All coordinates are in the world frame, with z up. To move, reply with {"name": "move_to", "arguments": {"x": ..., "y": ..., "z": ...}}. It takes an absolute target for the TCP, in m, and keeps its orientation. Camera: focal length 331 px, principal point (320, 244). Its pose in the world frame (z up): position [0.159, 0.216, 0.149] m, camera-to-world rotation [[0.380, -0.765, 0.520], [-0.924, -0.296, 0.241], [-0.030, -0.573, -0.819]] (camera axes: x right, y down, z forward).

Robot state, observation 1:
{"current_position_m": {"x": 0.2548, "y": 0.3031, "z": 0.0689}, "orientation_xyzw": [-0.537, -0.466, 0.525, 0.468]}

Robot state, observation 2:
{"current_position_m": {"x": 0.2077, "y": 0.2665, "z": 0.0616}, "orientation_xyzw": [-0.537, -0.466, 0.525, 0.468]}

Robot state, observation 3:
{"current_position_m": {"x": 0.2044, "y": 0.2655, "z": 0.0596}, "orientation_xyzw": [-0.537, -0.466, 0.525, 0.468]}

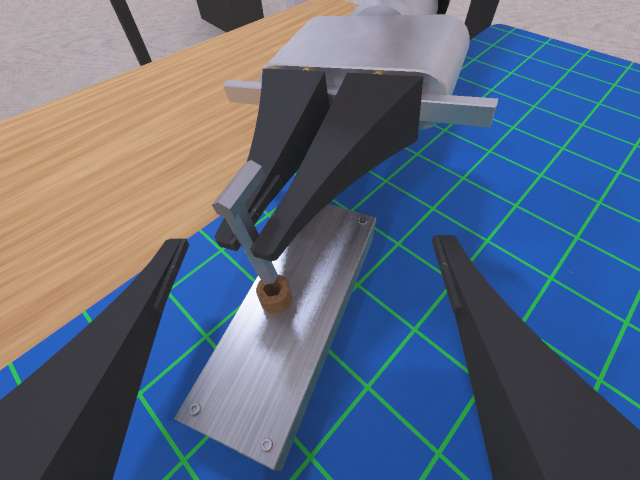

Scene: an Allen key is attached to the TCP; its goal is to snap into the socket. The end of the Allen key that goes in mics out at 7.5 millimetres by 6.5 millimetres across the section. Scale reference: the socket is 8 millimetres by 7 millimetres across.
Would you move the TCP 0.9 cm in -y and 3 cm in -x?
{"name": "move_to", "arguments": {"x": 0.1744, "y": 0.2565, "z": 0.0596}}

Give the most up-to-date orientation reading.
[-0.537, -0.466, 0.525, 0.468]
